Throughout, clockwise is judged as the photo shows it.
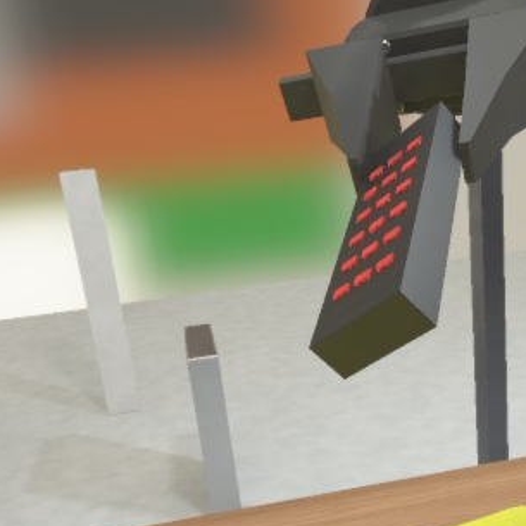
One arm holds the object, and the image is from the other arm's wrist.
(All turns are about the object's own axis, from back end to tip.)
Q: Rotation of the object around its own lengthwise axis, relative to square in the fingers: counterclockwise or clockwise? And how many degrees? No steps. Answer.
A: counterclockwise, 29°
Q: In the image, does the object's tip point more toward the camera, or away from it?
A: toward
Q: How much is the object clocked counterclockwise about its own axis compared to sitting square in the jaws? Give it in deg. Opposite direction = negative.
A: 29
